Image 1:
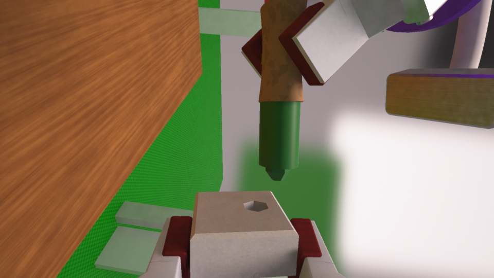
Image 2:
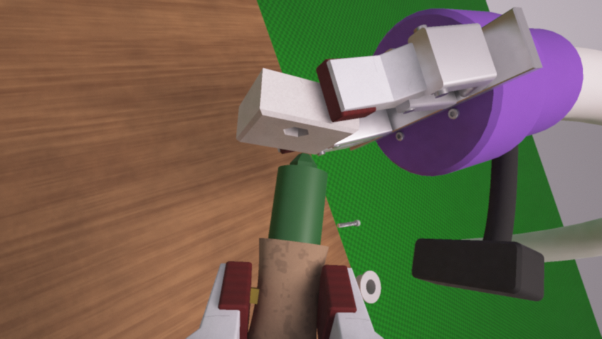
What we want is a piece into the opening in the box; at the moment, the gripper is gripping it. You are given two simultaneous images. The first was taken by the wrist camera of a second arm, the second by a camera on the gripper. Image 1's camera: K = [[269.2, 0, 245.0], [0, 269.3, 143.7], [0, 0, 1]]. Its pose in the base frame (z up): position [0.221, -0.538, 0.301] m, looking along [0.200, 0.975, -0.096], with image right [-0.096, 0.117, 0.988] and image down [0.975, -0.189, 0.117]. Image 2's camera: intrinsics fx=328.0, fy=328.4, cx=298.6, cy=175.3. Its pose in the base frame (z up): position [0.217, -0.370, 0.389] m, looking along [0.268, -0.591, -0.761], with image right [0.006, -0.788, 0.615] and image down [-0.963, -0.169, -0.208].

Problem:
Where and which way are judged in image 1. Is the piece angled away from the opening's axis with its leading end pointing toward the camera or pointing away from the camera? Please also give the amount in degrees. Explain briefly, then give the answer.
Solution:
If it were straight, the piece would be seen about 72° from end-on
It's seen about 76° from end-on
Its rear end leans 76 - 72 = 4° away from the camera, so its leading end points toward the camera
Final answer: Toward, 4 deg

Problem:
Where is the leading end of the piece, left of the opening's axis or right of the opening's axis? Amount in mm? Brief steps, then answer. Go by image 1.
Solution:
Leading end at x=277, y=179, opening at x=255, y=205
Gap along the axis ≈ 10.8 mm
Pushed straight in, it lands at x=276, y=205
Its miss has a component of 20.2 px right
Scale that way ≈ 2.54 px/mm
Offset = 20.2 / 2.54 = 8.0 mm
Final answer: Right, 8.0 mm

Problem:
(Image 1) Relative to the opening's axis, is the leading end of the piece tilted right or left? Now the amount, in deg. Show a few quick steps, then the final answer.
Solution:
Leading end at x=277, y=179
50 mm back along its center line: x=281, y=46
If it were straight, that would be at x=285, y=44
The difference has a component of 3.5 px left
At about 2.8 px/mm, that's 3.5 / 2.8 = 1.2 mm
Its rear end leans asin(1.2 / 50) = 1° that way, so its leading end points right
Final answer: Right, 1 deg

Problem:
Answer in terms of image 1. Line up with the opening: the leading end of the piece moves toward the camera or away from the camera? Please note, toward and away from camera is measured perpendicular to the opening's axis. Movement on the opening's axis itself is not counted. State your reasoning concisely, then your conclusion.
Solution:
Image 1: leading end at x=277, y=179, opening at x=255, y=205
Image 2: leading end at x=304, y=154, opening at x=296, y=132
Let g be the gap along the axis, d the offset away from image 1's camera, and s the offset to the right in image 1
s ≈ 7.9 mm
In image 1 it looks 10.3 mm out along the axis: 0.91 g + 0.41 d - 0.02 s = 10.3
In image 2 it looks 3.4 mm across the axis (right is positive): -0.82 d + 0.58 s = 3.4
Solving: g = 10.8 mm, d = 1.4 mm
Final answer: Toward

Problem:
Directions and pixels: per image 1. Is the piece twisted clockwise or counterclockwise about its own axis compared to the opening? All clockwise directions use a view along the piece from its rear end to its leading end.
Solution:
Counterclockwise

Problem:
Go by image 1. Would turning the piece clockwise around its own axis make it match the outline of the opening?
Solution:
Yes

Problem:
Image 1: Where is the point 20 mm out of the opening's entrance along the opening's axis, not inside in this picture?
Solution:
x=257, y=156

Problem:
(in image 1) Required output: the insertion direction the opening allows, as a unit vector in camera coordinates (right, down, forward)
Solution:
[-0.03, 0.98, 0.19]

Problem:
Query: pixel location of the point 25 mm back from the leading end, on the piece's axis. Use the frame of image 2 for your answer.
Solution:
x=296, y=227

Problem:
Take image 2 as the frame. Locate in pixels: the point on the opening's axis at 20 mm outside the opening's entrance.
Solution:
x=293, y=184

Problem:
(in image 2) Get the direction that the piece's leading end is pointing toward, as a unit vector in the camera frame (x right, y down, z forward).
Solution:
[0.12, -0.96, 0.24]

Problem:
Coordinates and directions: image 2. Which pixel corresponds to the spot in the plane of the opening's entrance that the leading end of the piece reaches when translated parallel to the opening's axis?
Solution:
x=306, y=125
